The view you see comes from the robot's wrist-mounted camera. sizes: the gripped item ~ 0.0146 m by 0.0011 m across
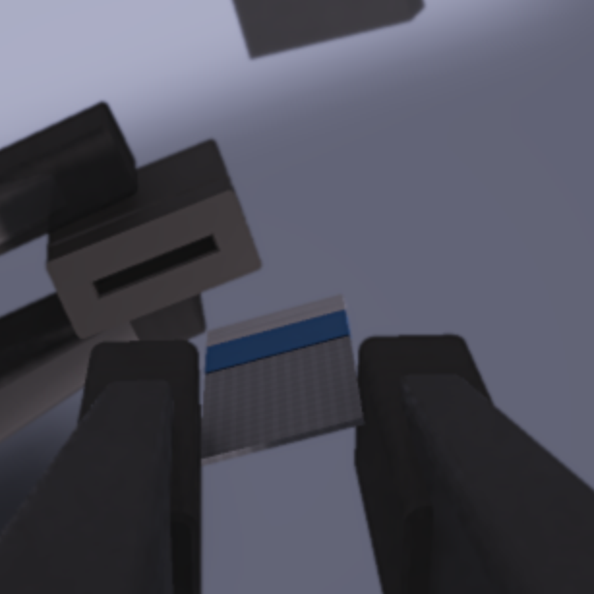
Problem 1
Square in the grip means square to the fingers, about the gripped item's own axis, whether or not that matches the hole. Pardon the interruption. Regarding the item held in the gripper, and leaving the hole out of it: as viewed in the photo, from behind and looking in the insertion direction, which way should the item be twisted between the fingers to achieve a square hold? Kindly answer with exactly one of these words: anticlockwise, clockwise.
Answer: clockwise
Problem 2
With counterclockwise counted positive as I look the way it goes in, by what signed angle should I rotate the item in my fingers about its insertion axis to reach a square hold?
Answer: -16°
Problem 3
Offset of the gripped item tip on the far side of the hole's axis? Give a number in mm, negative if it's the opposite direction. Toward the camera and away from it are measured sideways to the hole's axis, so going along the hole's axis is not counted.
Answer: 0
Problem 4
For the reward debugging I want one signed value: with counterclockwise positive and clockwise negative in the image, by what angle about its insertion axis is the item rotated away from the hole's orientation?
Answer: -3°
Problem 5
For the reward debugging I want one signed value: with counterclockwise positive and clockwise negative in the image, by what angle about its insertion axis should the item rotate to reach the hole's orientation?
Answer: 3°
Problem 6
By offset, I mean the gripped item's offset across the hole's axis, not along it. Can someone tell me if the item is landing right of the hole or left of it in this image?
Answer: It's landing right of it.
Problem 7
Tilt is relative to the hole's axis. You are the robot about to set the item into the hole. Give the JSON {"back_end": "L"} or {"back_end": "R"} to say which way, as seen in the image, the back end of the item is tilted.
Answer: {"back_end": "L"}
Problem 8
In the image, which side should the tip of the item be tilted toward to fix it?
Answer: Left
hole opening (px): (154, 266)
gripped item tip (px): (275, 317)
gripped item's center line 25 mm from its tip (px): (280, 432)
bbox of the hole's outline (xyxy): [92, 235, 217, 296]
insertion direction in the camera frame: [-0.09, -0.46, 0.88]
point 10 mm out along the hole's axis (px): (159, 297)
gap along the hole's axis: 23 mm
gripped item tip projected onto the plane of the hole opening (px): (249, 241)
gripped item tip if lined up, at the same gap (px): (166, 346)
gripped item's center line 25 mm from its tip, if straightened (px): (315, 430)
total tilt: 7°
